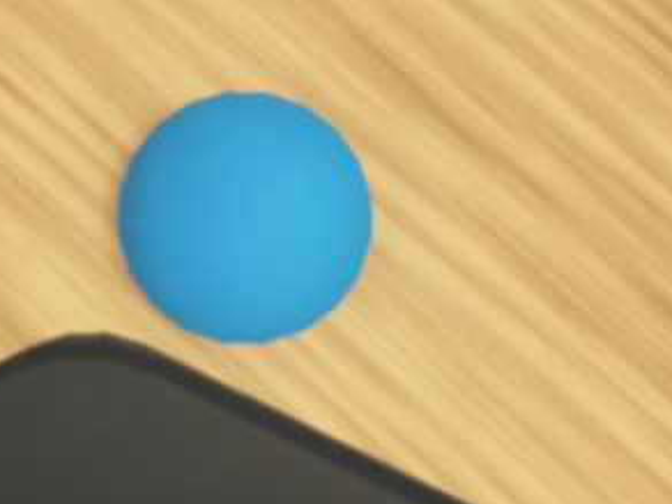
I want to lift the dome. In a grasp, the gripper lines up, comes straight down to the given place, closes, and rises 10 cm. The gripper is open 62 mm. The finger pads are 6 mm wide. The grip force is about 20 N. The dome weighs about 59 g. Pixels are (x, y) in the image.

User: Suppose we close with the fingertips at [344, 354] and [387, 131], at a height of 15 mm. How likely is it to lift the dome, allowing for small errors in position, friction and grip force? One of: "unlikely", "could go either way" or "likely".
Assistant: unlikely
